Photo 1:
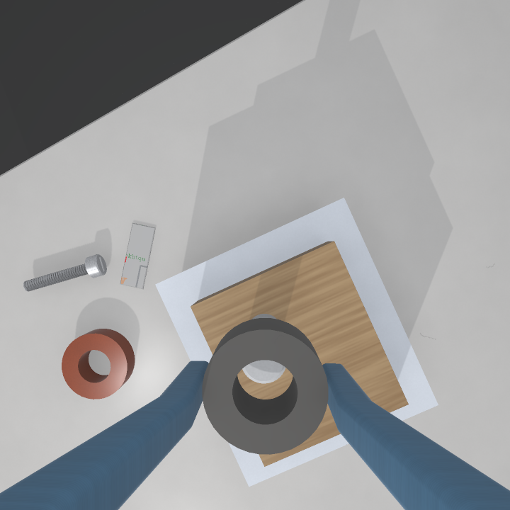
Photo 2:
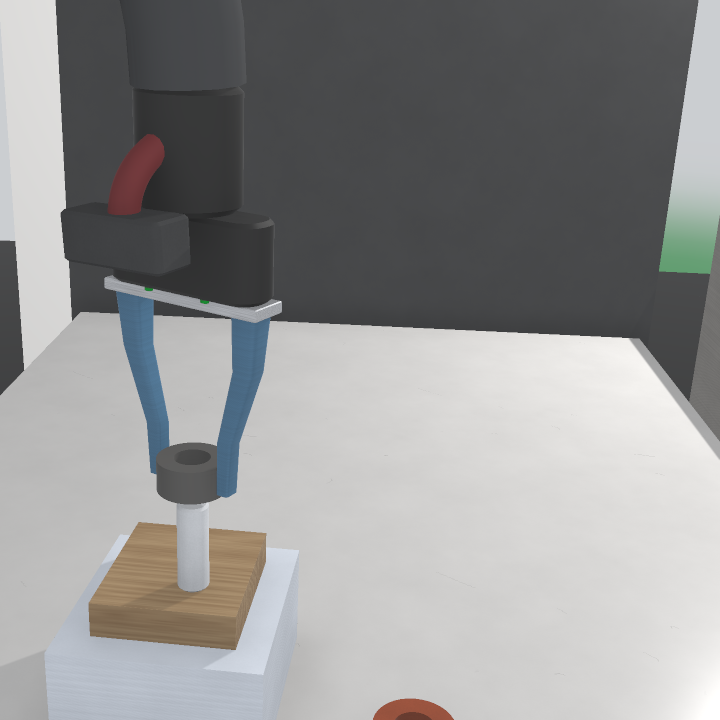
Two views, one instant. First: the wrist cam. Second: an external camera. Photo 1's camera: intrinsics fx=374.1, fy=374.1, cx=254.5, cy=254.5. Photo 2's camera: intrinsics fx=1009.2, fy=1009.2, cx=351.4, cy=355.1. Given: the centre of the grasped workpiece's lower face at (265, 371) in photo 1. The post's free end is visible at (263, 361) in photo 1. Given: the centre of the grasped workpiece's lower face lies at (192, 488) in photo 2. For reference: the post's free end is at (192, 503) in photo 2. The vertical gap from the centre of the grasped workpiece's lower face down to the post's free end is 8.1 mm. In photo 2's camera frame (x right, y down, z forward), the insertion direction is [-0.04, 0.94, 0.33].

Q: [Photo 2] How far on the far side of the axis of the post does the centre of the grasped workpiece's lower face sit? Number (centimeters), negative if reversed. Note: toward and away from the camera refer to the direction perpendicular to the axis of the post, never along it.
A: 0.10

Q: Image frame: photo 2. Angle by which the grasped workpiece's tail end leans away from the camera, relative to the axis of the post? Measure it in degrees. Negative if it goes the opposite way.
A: 0
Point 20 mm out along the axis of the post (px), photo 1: (263, 382)
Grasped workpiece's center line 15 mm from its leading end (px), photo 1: (265, 388)
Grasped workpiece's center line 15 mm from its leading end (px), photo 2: (192, 461)
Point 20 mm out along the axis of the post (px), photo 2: (192, 468)
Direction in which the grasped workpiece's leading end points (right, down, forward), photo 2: [-0.04, 0.94, 0.33]
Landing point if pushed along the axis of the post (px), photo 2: (192, 502)
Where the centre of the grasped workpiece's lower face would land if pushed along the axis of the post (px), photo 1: (265, 364)
